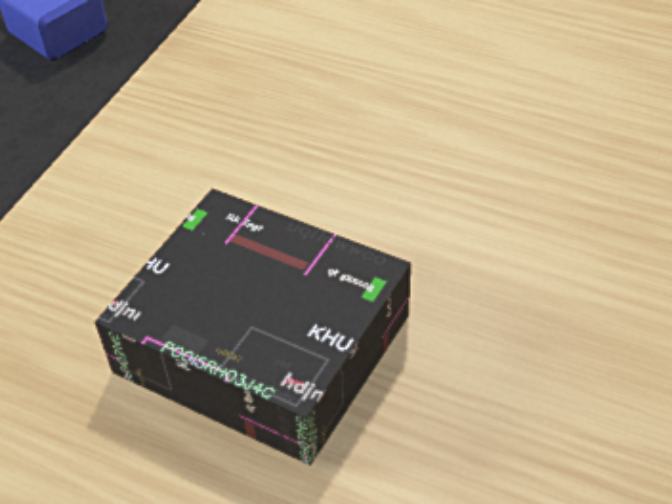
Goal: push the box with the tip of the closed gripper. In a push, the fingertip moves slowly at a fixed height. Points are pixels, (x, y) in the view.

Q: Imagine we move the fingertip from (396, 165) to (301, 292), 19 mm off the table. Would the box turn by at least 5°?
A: Yes
